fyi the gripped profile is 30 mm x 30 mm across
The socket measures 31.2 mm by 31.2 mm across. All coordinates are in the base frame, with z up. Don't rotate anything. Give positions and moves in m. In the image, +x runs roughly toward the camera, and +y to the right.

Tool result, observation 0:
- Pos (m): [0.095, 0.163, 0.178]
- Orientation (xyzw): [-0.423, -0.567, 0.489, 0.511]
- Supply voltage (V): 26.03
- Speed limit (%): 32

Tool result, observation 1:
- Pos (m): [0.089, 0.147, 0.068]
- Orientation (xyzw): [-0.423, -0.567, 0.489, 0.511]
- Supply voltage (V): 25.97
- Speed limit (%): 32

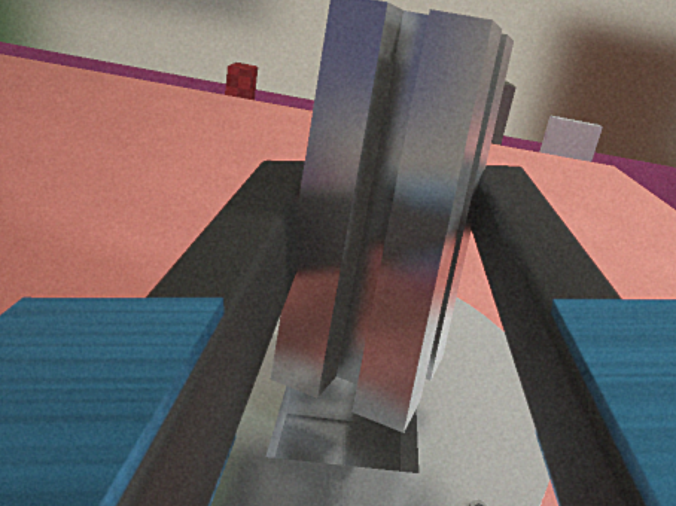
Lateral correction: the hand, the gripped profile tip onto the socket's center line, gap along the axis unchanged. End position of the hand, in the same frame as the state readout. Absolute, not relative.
[0.091, 0.146, 0.068]
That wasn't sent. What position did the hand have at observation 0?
[0.095, 0.163, 0.178]
